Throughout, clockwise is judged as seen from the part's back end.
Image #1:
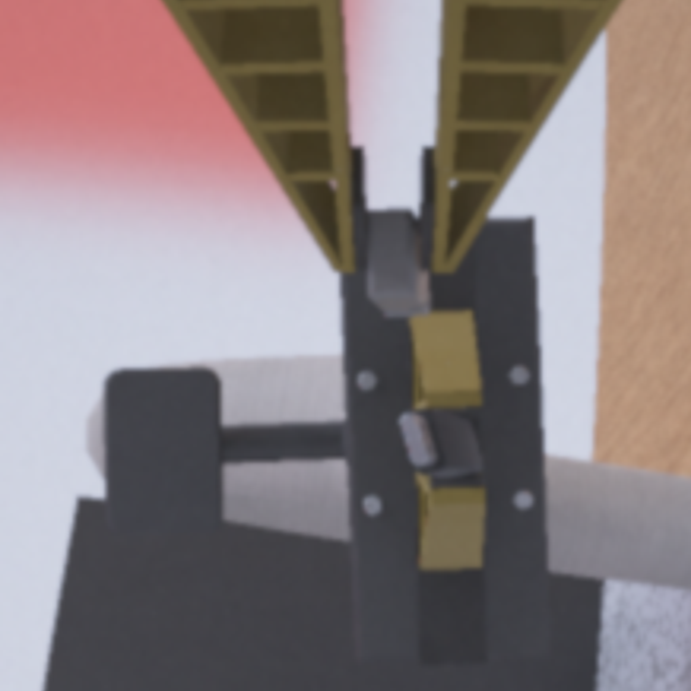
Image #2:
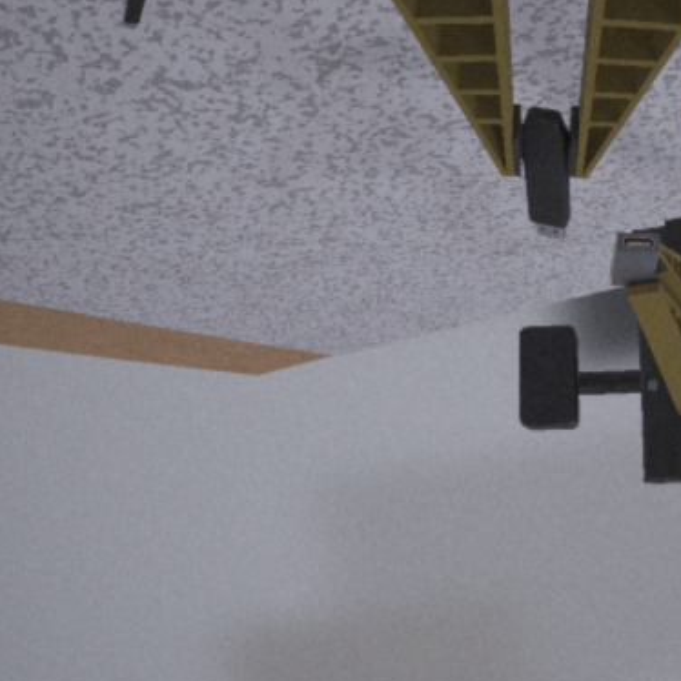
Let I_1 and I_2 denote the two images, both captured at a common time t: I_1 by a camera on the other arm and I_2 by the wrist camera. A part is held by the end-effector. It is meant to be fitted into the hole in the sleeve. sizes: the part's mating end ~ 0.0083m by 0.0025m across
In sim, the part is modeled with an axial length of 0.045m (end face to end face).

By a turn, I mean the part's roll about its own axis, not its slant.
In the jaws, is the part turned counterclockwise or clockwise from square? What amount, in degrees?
15° clockwise
